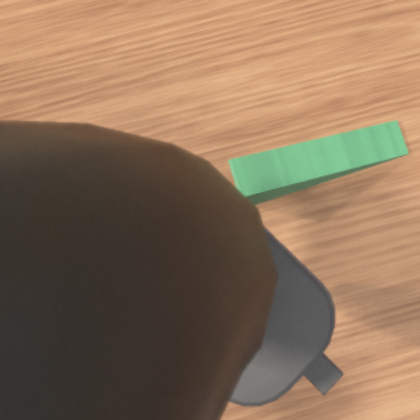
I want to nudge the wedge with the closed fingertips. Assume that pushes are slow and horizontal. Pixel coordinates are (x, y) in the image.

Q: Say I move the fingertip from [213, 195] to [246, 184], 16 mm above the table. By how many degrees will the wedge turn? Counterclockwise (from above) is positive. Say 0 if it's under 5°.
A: 0
